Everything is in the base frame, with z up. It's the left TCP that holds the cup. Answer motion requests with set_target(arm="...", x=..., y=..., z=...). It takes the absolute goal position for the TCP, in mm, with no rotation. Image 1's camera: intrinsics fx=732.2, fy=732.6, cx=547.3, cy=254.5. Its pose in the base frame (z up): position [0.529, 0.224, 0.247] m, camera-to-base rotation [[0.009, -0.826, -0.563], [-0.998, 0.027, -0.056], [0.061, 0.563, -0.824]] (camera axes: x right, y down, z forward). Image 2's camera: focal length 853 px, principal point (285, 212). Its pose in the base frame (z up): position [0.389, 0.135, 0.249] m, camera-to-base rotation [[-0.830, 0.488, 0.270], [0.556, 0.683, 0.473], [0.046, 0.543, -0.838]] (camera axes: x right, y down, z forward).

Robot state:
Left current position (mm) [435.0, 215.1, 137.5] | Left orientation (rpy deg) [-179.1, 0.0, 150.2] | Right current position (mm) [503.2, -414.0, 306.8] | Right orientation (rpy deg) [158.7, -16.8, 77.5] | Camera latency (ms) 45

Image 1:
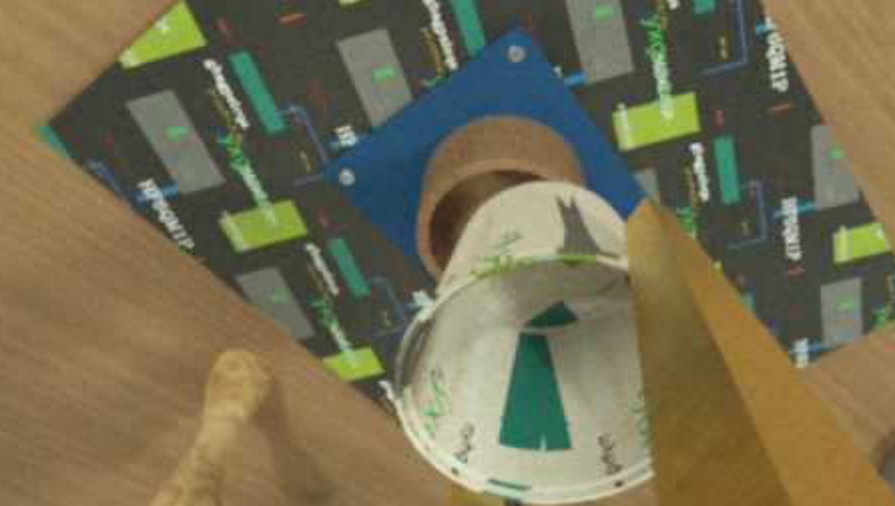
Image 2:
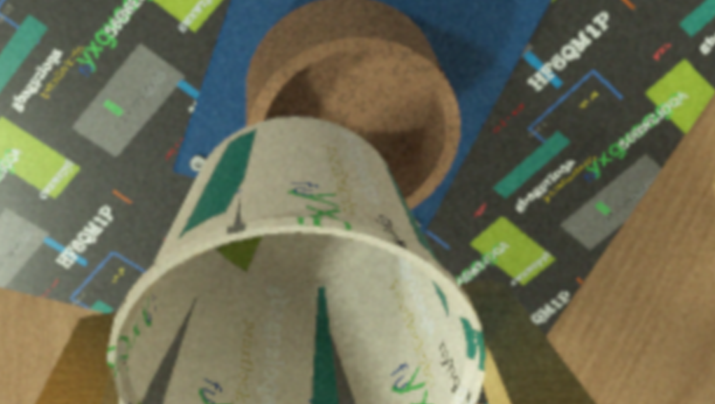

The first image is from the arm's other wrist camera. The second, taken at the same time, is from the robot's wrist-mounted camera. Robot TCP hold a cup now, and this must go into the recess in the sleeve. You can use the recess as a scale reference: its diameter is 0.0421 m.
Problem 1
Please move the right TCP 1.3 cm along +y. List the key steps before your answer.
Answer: Now at [503.2, -414.0, 306.8]
Move by [0.0, 13.0, 0.0]
x: 503.2 + 0.0 = 503.2
y: -414.0 + 13.0 = -401.0
z: 306.8 + 0.0 = 306.8
Answer: set_target(arm="right", x=503.2, y=-401.0, z=306.8)

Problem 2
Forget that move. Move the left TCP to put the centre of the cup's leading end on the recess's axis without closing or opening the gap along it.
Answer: set_target(arm="left", x=422.8, y=224.0, z=137.5)

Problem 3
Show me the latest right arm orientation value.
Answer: [158.7, -16.8, 77.5]
